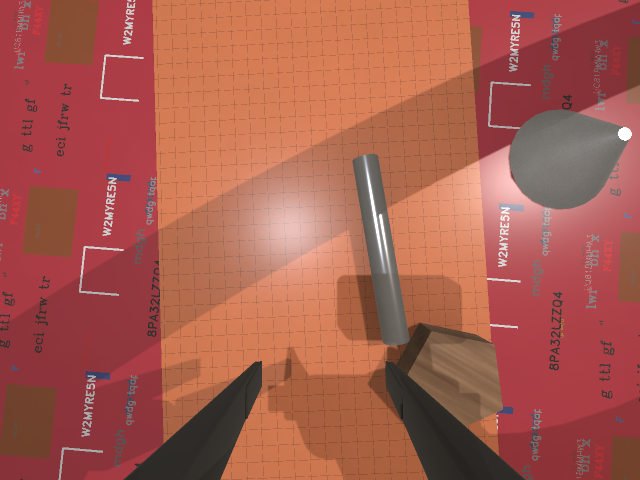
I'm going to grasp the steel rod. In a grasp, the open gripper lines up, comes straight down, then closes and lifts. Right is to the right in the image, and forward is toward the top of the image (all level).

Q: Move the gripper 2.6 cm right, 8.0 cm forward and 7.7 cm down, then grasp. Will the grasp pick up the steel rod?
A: Yes.

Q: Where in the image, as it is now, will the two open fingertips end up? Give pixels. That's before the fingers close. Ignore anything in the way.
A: (313, 234) and (396, 234)

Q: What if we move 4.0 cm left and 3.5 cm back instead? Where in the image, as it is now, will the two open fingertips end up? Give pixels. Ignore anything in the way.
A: (187, 439) and (311, 439)
